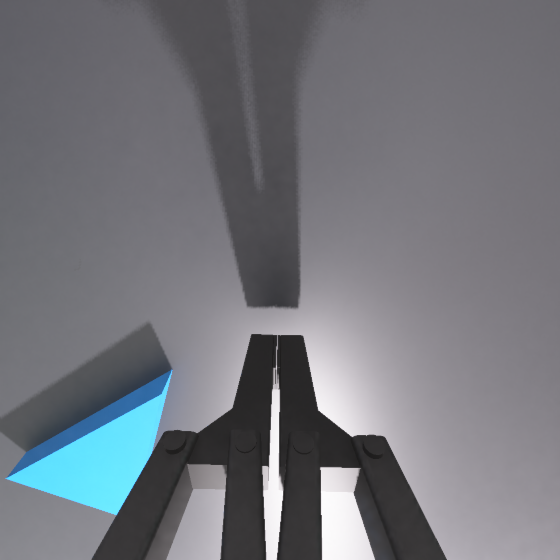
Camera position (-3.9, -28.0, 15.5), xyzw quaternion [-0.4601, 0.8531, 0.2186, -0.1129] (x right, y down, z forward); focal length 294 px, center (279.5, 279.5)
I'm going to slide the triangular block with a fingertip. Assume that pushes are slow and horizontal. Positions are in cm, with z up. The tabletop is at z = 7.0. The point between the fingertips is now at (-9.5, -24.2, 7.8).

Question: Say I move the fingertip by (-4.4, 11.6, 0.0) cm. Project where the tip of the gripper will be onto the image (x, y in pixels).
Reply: (136, 497)

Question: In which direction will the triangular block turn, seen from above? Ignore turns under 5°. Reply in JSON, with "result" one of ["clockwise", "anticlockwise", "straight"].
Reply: {"result": "clockwise"}

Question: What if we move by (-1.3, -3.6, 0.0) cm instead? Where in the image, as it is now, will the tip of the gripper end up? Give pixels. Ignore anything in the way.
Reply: (391, 325)
